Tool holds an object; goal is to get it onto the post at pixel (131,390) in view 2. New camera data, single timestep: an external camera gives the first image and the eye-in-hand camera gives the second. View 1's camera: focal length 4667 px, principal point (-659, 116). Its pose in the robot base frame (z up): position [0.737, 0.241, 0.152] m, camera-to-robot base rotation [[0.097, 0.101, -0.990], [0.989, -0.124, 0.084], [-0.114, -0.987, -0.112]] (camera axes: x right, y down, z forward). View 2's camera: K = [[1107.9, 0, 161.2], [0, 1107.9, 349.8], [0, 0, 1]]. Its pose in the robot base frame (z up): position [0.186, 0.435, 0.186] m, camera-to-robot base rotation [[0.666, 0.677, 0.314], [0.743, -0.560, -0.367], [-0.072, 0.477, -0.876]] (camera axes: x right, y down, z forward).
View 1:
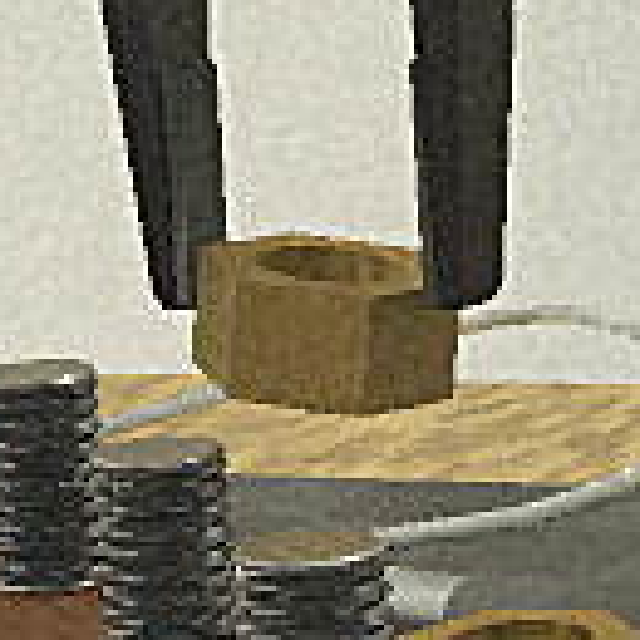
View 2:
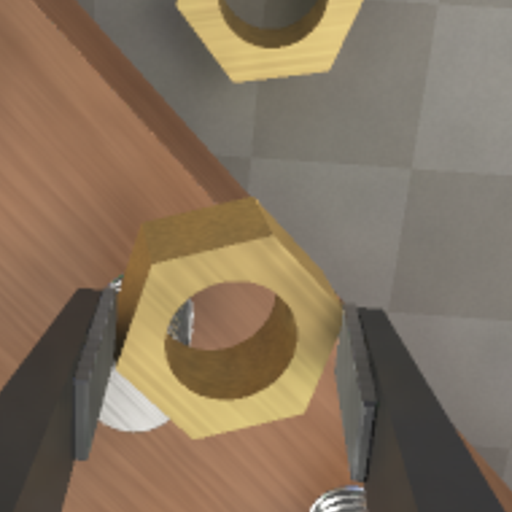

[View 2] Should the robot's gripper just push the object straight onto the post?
No. Swing the object's back end 10.2° to the left, pivoting on its leading end. Move the object 10 mm to the left and 19 mm further from the camera. Then push it straight on.
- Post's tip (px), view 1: (156, 449)
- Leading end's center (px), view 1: (320, 381)
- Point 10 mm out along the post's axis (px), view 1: (147, 360)
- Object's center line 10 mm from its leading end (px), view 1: (327, 295)
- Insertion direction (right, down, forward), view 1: [0.11, 0.99, 0.11]
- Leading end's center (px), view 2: (215, 295)
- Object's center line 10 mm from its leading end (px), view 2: (226, 329)
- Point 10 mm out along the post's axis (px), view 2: (124, 426)
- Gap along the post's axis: 4 mm
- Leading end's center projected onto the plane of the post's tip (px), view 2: (215, 282)
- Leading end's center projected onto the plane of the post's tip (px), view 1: (323, 417)

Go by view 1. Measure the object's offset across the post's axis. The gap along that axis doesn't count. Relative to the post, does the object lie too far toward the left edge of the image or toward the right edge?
It lies too far toward the right edge.

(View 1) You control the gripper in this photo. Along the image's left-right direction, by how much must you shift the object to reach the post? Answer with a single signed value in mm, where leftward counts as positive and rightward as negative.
+19 mm
